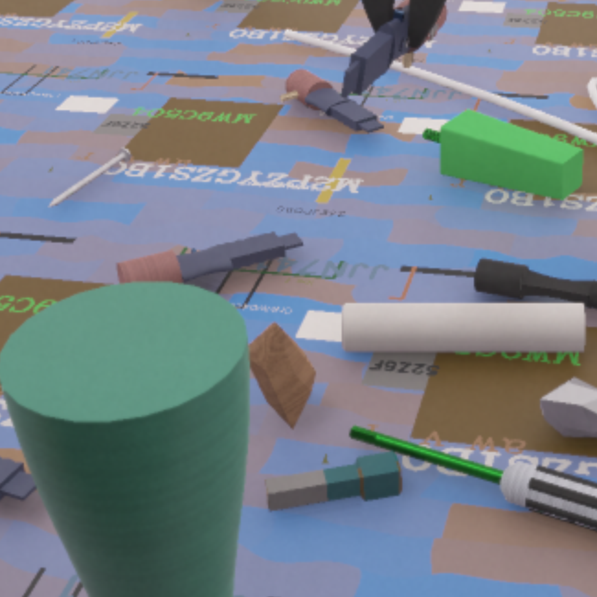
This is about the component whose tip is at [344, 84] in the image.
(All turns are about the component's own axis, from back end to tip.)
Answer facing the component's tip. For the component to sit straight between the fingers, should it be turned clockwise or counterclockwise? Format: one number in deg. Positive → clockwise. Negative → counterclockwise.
-8

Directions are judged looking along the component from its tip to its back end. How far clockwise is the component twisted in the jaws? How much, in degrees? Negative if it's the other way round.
8

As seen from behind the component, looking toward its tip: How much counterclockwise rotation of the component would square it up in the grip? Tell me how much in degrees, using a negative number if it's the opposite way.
-8
